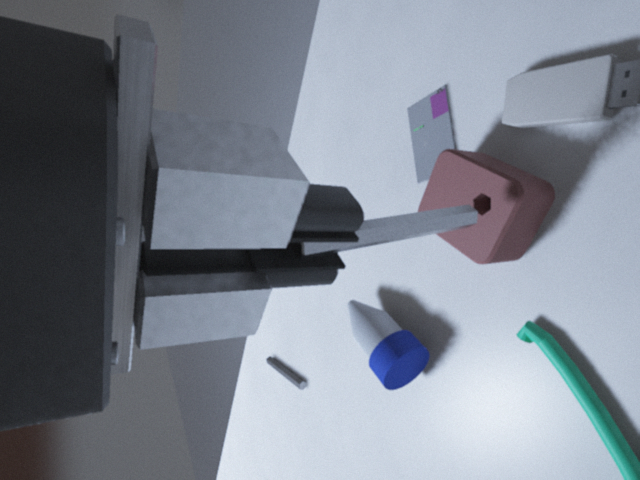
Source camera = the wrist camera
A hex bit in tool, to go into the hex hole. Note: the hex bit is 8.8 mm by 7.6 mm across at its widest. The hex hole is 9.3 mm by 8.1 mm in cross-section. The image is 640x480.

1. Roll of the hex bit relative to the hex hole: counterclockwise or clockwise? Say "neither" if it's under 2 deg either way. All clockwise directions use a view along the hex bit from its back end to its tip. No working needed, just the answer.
Clockwise
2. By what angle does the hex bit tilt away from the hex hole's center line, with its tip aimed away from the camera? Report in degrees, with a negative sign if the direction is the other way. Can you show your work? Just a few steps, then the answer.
If it were straight, the hex bit would be seen about 38° from end-on
It's seen about 41° from end-on
Its back end leans 41 - 38 = 3° farther from the camera, so its tip points closer to the camera
Answer: -3
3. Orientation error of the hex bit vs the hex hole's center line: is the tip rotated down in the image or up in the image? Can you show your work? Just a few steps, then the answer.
Tip at [469, 215]
50 mm back along its center line: [360, 234]
If it were straight, that would be at [363, 217]
The difference has a component of 17.7 px down in the image
At about 3.19 px/mm, that's 17.7 / 3.19 = 5.5 mm
Its back end leans asin(5.5 / 50) = 6° that way, so its tip points up in the image
Answer: Up
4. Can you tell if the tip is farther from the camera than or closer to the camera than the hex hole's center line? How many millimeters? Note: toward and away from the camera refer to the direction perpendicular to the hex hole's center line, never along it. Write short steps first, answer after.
Tip at [469, 215], hex hole at [481, 204]
Gap along the axis ≈ 13.2 mm
Pushed straight in, it lands at [491, 215]
Its miss has a component of 10.2 px closer to the camera
Scale that way ≈ 2.22 px/mm
Offset = 10.2 / 2.22 = 4.6 mm
Answer: 4.6 mm closer
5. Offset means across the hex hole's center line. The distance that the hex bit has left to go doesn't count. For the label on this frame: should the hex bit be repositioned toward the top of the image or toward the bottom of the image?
Top
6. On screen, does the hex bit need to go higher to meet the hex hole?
Yes
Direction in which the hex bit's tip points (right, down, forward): [0.87, -0.15, 0.47]
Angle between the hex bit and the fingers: 9 deg
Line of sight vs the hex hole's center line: 36 deg
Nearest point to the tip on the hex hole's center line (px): [460, 204]
